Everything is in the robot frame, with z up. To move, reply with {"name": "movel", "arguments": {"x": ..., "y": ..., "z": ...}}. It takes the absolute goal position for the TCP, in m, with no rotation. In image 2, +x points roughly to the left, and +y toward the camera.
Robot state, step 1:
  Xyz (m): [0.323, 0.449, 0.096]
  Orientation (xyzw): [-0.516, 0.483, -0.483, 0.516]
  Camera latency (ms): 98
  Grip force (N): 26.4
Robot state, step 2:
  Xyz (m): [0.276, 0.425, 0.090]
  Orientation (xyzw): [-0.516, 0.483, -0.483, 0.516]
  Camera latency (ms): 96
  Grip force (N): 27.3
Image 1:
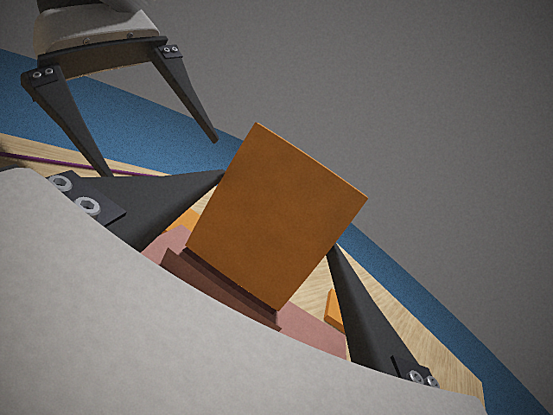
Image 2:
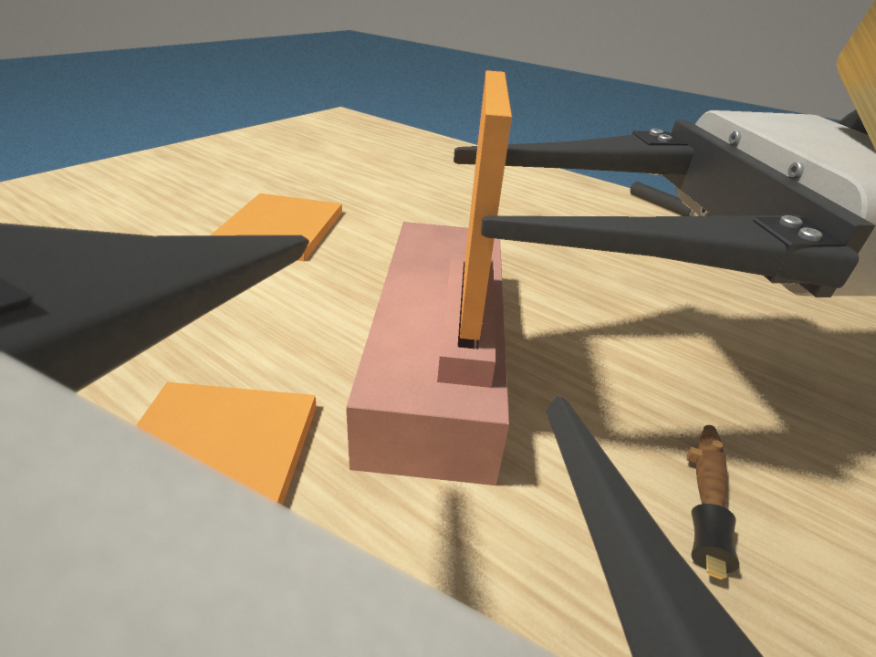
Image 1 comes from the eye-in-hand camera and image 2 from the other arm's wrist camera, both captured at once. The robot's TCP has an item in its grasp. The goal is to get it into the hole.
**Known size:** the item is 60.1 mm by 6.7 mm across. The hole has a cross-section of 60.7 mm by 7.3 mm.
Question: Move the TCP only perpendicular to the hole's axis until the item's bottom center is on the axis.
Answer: {"name": "movel", "arguments": {"x": 0.276, "y": 0.425, "z": 0.090}}
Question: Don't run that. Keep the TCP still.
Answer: {"name": "movel", "arguments": {"x": 0.276, "y": 0.425, "z": 0.090}}
